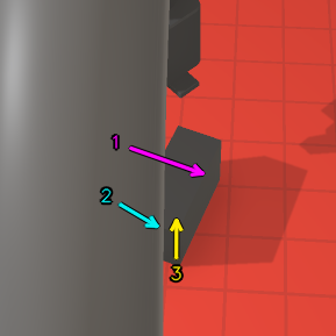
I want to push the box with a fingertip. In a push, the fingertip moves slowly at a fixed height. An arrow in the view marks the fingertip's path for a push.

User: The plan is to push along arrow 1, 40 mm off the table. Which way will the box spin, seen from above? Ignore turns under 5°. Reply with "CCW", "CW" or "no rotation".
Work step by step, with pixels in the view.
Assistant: The push goes from [130, 148] to [202, 173].
In the view, it goes mostly right.
The center of mass is at [178, 196].
The push's line passes above the center of mass.
Pushing right, above the center of mass, turns it clockwise.
Answer: CW
